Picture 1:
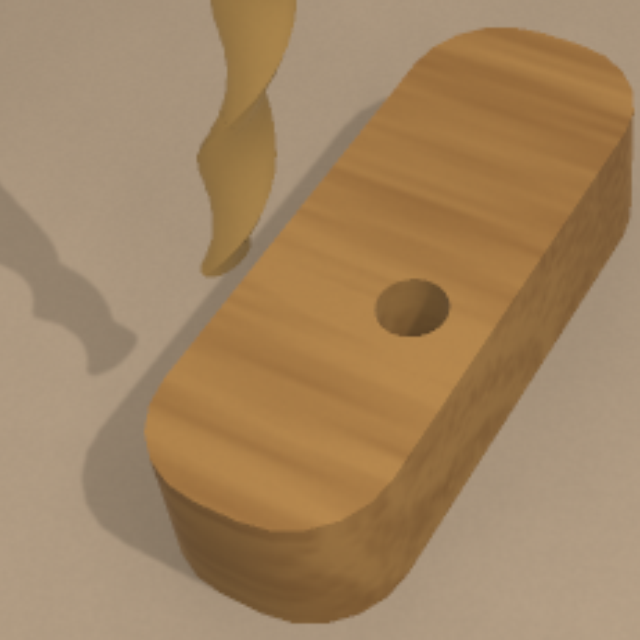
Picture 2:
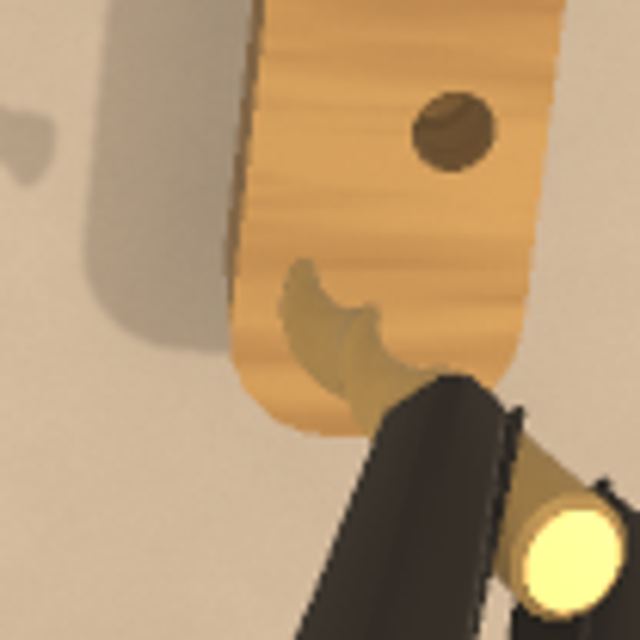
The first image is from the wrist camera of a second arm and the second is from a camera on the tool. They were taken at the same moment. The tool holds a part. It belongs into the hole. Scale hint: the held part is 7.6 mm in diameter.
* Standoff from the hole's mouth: 13.3 mm
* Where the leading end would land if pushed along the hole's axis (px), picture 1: (246, 337)
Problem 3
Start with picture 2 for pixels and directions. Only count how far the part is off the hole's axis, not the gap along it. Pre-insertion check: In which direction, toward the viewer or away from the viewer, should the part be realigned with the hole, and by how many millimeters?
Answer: Toward the viewer, 5.9 mm
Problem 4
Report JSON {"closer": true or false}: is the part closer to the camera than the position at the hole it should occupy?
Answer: {"closer": false}
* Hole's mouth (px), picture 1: (412, 307)
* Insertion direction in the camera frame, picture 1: [0.08, 0.64, 0.76]
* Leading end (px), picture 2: (300, 299)
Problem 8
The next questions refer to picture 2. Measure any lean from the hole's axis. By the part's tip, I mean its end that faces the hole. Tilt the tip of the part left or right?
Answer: Right
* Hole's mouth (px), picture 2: (454, 132)
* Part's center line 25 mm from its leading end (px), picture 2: (380, 376)
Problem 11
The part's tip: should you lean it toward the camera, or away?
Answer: toward
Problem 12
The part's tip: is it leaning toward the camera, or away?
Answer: away
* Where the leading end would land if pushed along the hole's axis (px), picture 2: (291, 242)
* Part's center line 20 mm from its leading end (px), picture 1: (242, 104)
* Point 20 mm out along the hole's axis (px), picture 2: (484, 208)
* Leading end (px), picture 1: (226, 255)
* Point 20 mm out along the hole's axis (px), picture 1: (396, 179)
